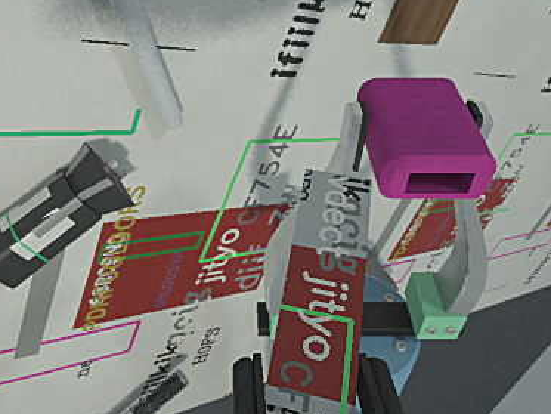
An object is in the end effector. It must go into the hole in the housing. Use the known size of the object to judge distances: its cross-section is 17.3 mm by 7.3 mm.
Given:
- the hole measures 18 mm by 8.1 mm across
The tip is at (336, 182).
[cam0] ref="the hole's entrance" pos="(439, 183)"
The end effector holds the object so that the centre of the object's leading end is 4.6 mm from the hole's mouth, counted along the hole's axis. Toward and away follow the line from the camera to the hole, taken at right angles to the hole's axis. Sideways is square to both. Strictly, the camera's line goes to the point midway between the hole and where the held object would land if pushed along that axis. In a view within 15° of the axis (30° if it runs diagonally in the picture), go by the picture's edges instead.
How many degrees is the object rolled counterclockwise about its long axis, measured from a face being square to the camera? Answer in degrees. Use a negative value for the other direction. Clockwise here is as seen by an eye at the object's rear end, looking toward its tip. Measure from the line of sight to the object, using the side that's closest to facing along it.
-3
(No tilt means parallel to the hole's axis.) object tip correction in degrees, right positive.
-14
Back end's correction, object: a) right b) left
a
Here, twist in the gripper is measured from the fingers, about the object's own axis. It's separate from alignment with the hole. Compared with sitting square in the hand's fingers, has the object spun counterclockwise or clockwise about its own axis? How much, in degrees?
1° counterclockwise
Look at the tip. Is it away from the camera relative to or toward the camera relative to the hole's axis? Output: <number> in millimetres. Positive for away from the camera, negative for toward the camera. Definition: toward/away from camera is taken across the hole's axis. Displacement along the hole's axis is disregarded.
-15.9
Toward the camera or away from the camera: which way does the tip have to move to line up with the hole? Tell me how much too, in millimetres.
15.9 mm away
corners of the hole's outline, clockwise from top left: (409, 173), (475, 173), (467, 193), (403, 193)
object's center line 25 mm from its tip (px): (326, 260)
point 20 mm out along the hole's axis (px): (462, 239)
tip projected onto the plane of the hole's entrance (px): (334, 170)
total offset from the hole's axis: 30.2 mm
